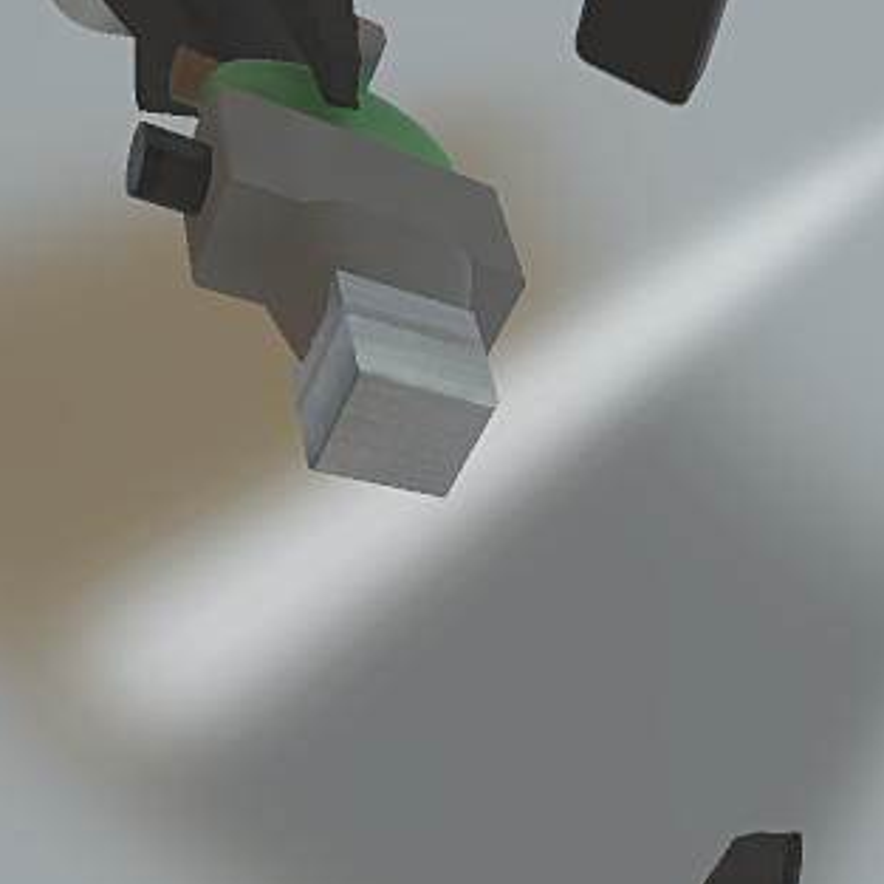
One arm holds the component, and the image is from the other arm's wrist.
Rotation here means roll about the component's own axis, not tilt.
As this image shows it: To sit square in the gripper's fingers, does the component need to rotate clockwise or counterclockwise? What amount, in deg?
14 deg counterclockwise

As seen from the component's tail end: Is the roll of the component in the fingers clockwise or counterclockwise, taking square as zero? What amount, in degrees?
14 deg counterclockwise

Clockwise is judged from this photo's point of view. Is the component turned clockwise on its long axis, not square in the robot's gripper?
yes

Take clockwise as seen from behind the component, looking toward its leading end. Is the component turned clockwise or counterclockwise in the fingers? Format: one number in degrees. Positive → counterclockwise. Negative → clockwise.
+14
